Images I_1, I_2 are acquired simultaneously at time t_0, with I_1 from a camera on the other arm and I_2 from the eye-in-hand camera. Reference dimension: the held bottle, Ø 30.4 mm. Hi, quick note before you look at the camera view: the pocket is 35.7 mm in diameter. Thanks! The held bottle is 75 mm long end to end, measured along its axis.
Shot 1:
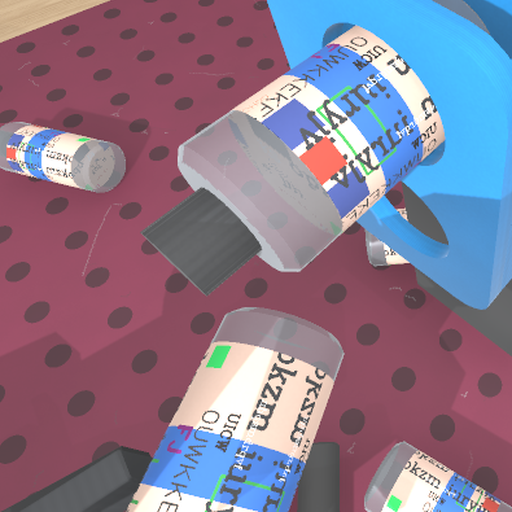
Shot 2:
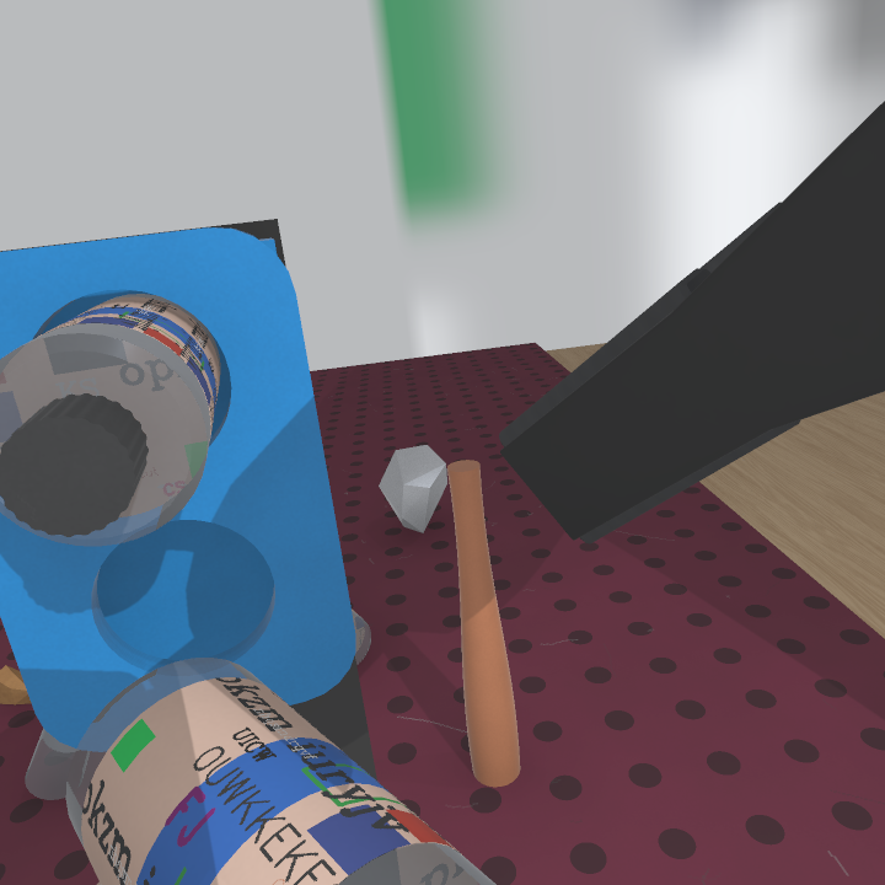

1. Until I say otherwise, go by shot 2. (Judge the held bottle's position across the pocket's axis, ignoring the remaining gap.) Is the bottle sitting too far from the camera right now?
Yes

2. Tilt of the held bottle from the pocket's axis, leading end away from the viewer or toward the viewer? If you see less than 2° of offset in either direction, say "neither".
away

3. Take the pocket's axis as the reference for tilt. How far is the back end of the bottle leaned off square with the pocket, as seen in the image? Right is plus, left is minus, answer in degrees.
25°

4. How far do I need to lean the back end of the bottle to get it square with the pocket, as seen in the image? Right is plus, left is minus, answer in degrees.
-25°

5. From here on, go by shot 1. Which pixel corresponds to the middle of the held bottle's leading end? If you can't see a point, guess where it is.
x=288, y=330

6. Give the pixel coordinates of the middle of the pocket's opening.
x=401, y=213

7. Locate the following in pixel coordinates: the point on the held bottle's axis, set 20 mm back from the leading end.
x=254, y=410

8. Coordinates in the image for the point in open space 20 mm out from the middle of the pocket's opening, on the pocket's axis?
x=350, y=261

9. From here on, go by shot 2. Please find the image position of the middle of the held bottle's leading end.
x=173, y=750

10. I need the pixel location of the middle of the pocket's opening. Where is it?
x=186, y=600

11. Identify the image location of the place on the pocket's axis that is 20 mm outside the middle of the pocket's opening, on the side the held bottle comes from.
x=177, y=654

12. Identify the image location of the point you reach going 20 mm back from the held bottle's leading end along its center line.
x=231, y=824

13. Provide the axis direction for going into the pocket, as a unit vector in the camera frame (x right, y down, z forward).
[-0.26, -0.28, 0.92]

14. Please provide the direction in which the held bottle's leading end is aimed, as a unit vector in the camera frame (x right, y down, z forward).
[-0.66, -0.16, 0.74]

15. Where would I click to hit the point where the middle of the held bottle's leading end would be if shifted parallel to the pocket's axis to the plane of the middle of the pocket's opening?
x=192, y=608

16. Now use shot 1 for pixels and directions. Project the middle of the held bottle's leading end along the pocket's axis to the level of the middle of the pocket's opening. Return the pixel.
x=404, y=218

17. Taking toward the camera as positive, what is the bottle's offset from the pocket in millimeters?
-1.4 mm

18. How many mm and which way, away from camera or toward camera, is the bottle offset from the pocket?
1.4 mm away from the camera.

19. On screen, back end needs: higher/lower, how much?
Higher, 23°

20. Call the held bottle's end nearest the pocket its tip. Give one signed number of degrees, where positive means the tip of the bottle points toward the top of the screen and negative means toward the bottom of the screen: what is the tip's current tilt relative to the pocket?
23
